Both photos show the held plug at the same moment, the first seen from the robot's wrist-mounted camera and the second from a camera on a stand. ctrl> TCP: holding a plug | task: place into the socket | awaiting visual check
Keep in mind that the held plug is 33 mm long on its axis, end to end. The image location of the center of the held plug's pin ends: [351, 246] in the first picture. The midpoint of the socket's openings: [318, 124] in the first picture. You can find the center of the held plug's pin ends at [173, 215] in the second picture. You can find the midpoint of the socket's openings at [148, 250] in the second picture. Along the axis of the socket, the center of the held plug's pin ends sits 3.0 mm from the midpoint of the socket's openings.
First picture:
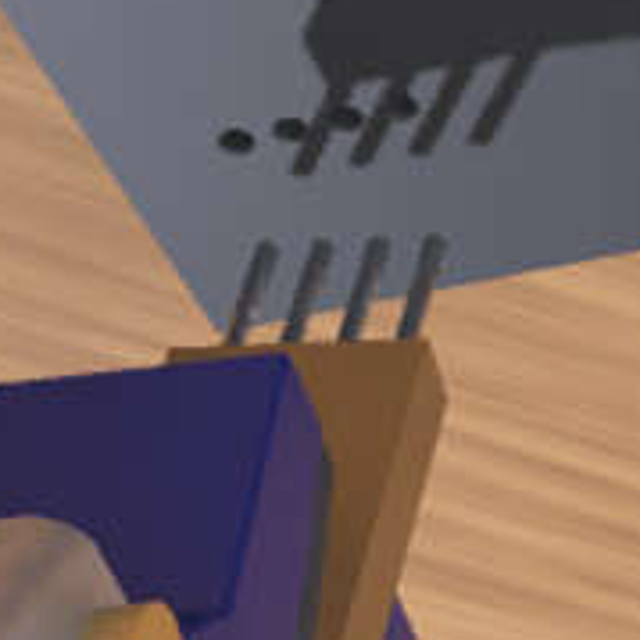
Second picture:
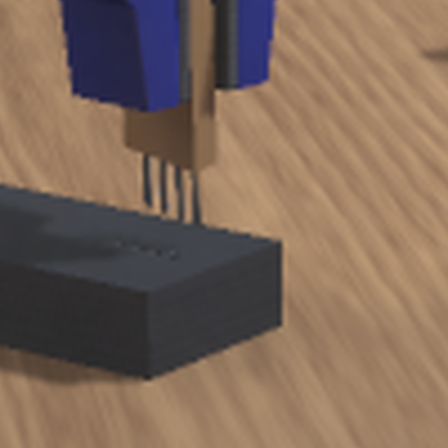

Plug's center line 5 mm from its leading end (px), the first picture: [323, 328]
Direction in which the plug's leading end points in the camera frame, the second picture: [0.03, 0.89, 0.46]
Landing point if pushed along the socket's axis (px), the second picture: [173, 240]
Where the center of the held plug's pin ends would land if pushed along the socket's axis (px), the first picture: [358, 192]
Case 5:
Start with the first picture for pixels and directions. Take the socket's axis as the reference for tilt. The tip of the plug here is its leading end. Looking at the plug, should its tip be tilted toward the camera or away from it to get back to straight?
toward
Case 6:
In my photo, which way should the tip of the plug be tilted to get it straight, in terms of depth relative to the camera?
Toward the camera
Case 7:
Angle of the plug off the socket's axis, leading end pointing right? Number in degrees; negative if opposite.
8
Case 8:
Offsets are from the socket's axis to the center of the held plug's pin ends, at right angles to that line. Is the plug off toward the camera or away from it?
away
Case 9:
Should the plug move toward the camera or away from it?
toward
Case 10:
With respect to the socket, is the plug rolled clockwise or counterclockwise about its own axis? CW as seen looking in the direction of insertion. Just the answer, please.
Clockwise
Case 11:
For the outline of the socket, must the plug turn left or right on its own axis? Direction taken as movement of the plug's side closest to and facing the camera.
Left
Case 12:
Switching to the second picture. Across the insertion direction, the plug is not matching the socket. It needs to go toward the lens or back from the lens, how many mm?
Toward the lens, 3.7 mm.
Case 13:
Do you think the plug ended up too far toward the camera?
No
